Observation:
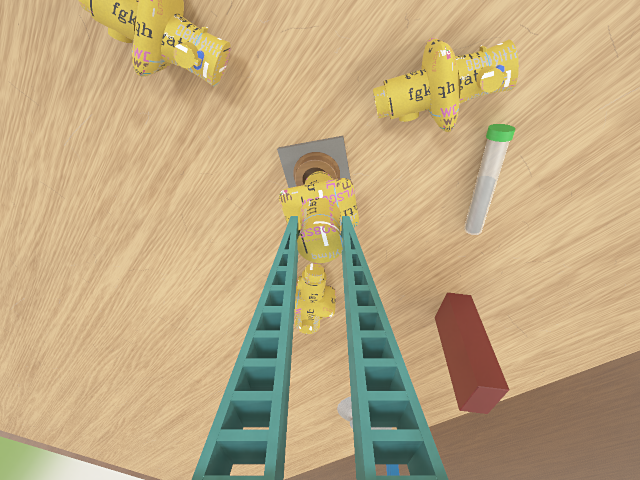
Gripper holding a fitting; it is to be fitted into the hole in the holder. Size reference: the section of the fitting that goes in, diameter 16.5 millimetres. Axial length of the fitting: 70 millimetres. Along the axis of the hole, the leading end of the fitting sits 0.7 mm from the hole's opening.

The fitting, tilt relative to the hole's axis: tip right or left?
Left
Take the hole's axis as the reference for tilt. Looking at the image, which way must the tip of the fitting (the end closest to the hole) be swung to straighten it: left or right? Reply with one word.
right
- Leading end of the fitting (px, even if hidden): (320, 181)
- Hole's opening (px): (315, 180)
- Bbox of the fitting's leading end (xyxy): [308, 171, 331, 191]
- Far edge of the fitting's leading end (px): (318, 191)
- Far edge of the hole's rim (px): (313, 191)
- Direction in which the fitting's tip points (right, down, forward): [0.00, -0.61, 0.79]
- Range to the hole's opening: 22.6 cm
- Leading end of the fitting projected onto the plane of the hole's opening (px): (320, 181)
